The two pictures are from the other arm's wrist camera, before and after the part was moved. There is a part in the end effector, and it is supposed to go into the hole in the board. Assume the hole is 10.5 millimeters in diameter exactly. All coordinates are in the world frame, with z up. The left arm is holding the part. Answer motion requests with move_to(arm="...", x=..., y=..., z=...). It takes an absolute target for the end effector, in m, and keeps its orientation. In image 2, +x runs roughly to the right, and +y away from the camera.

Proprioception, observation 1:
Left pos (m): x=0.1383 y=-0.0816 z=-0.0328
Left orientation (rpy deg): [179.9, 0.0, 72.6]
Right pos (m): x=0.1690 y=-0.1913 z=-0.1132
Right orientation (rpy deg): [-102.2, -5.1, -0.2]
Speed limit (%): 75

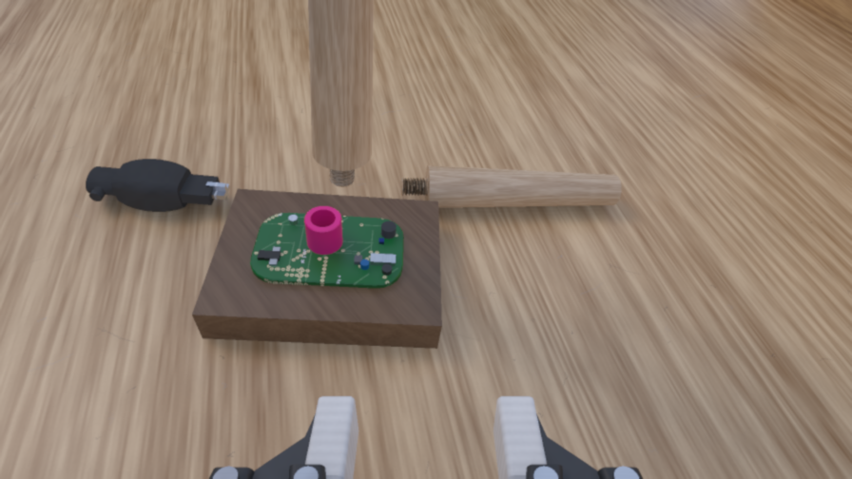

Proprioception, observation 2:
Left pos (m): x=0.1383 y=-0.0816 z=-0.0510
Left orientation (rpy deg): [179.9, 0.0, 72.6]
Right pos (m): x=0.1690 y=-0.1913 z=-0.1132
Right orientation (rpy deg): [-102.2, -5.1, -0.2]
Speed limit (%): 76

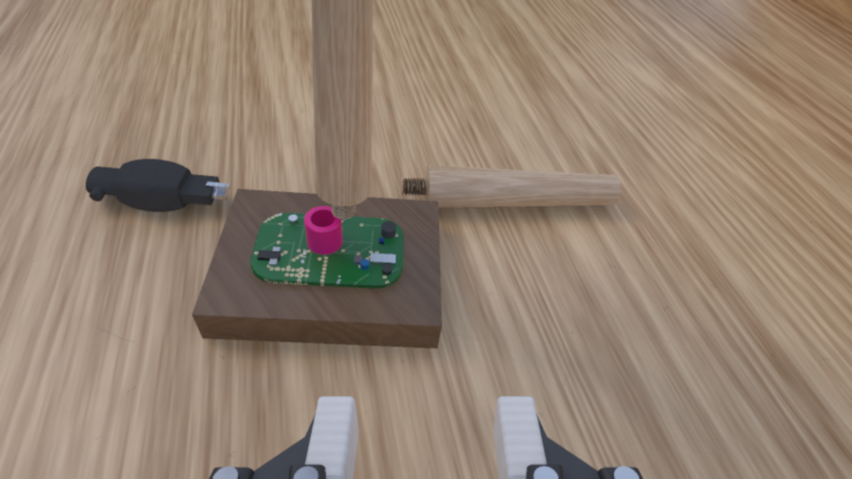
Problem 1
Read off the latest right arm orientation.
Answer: [-102.2, -5.1, -0.2]
